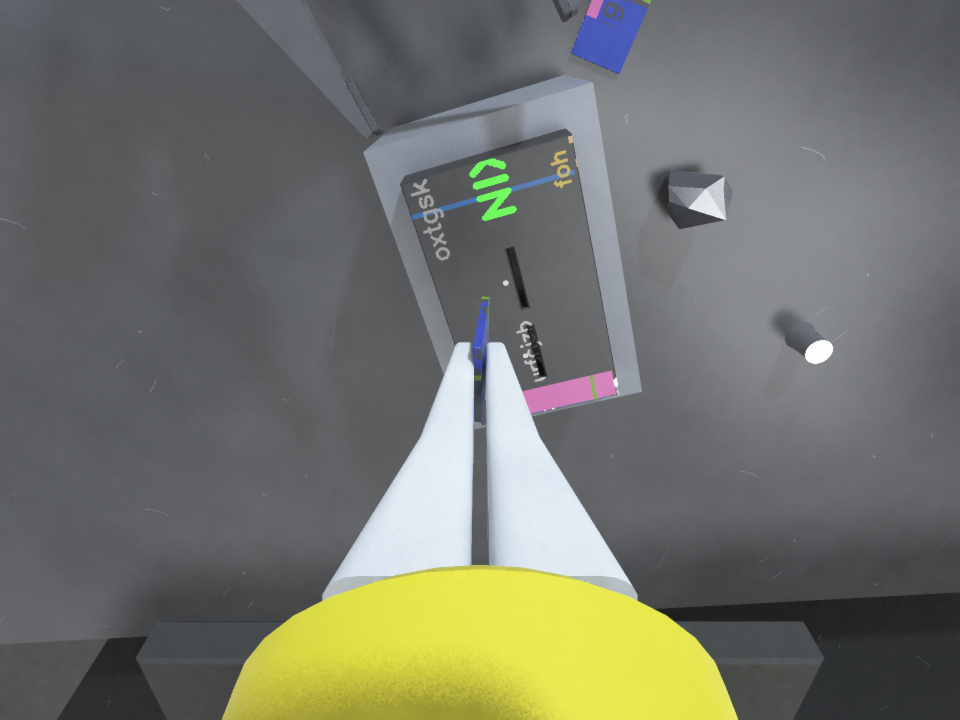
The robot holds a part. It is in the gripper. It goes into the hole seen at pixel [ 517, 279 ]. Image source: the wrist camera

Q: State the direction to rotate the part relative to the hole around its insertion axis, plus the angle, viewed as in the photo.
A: counterclockwise, 16°

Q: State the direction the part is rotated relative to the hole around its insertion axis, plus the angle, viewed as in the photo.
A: clockwise, 16°

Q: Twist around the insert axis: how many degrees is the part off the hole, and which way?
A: 16°, clockwise

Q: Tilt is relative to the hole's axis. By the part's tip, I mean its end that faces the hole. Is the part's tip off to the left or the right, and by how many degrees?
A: The right, 5°

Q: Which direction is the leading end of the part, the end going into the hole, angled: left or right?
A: right

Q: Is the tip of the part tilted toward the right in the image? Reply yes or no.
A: yes

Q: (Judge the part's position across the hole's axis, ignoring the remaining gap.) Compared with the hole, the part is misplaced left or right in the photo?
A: Left

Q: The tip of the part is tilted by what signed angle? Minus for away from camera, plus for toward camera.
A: +2°

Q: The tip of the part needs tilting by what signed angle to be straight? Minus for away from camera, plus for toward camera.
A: -2°
